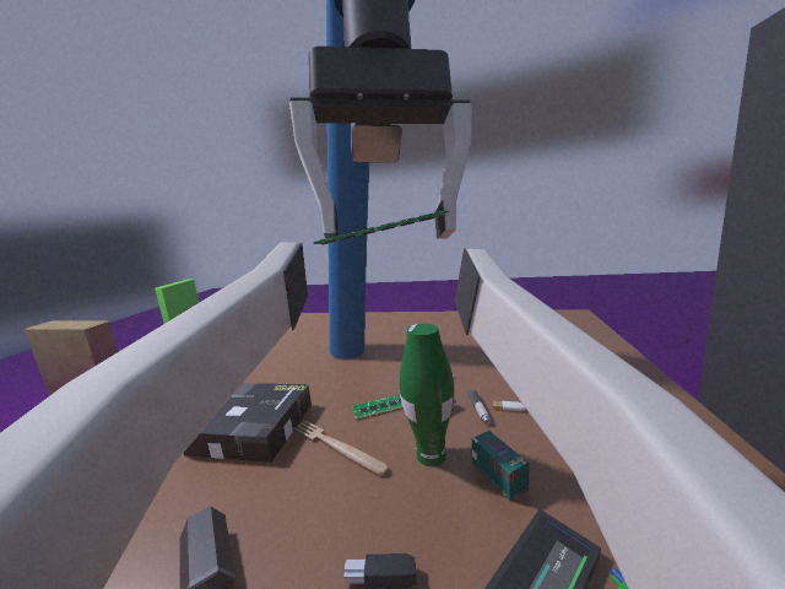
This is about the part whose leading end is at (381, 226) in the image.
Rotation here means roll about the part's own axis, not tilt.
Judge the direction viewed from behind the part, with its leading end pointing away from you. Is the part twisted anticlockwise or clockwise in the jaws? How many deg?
11.3° clockwise
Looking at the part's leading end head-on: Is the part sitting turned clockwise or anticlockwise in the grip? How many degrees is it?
11.3° anticlockwise
